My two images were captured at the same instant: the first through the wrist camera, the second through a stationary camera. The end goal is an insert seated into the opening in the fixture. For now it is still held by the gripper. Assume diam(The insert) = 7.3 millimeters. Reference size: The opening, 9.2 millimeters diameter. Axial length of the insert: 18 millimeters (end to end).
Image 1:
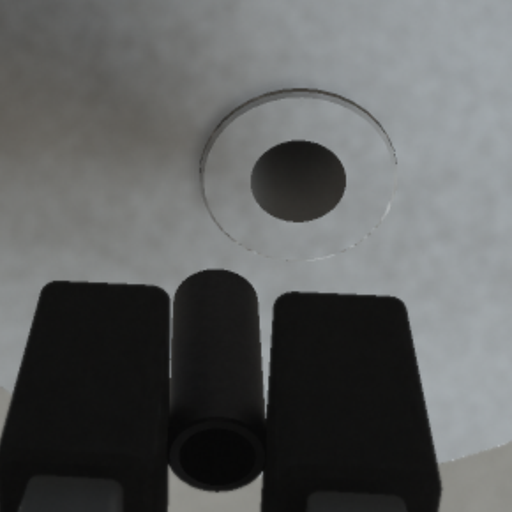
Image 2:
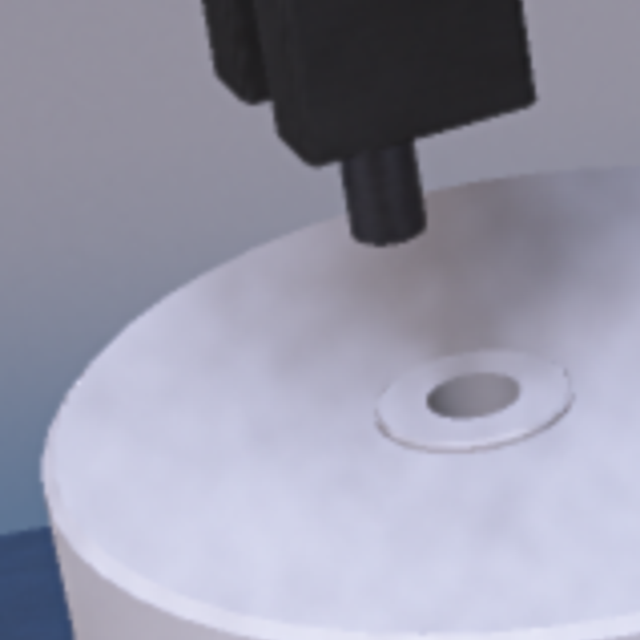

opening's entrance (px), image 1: (298, 182)
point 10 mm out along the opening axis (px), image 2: (458, 302)
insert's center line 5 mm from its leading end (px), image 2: (381, 180)
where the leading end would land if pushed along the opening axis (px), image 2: (414, 375)
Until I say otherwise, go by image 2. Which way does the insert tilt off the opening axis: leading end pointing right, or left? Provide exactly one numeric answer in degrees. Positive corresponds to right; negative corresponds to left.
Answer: 0
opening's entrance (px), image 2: (473, 395)
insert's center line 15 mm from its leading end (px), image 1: (216, 426)
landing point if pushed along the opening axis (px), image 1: (220, 206)
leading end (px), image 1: (215, 303)
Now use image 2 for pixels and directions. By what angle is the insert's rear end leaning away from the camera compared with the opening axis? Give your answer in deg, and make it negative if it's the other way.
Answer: -2
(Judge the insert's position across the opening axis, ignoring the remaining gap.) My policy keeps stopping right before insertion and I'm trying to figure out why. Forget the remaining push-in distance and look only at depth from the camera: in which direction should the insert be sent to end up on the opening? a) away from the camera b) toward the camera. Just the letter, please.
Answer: b
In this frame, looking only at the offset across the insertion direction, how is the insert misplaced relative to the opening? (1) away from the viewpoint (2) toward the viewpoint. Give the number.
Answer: 1
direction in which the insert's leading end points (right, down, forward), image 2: [0.05, 0.83, 0.56]
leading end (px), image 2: (389, 227)
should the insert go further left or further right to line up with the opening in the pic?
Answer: further right
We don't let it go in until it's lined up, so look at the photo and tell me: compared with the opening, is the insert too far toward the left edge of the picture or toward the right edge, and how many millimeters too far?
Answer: Toward the left edge, 5.2 mm
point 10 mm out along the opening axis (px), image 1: (302, 239)
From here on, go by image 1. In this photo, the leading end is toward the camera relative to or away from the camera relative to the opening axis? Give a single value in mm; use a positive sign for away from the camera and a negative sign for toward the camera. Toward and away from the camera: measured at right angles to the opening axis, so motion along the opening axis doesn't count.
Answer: 2.7
